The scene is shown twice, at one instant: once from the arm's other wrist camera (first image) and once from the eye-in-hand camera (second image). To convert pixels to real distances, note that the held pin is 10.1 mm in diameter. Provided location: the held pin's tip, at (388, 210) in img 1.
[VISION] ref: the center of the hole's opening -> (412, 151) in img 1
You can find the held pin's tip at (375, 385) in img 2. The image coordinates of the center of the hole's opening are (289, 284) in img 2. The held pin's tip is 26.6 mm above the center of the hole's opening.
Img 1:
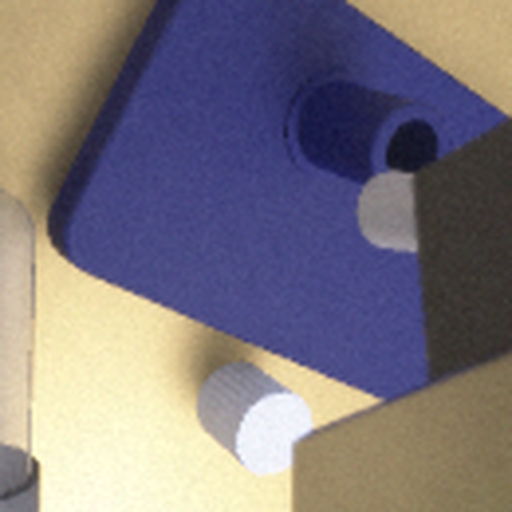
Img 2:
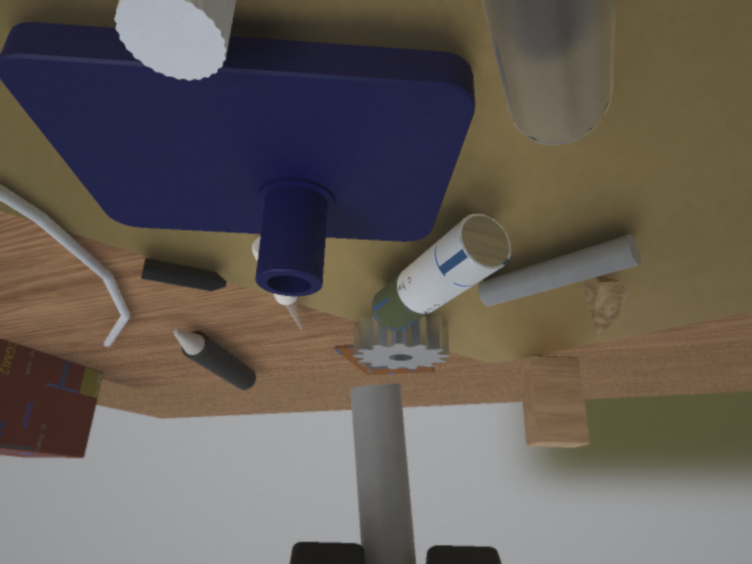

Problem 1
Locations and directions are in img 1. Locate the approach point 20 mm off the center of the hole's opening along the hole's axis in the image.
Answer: (494, 177)
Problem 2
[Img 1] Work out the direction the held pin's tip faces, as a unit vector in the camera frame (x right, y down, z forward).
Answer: [-0.49, -0.06, 0.87]
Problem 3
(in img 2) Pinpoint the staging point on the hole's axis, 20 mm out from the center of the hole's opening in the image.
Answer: (281, 365)
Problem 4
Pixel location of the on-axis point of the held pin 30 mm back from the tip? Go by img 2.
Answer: (387, 546)
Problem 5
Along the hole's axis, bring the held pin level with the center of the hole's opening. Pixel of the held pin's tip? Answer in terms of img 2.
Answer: (377, 266)
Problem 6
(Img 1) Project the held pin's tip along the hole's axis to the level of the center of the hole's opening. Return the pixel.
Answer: (286, 168)
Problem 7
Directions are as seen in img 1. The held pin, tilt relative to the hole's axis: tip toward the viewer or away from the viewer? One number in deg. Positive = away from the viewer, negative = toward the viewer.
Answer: 5
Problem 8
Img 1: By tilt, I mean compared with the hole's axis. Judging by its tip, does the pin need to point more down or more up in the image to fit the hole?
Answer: up
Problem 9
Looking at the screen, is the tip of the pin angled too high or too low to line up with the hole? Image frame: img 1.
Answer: Too low
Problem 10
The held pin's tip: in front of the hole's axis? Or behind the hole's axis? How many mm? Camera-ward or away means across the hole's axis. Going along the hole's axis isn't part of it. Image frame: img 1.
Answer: In front, 22.3 mm
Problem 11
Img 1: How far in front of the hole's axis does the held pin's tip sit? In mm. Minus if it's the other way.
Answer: 22.3
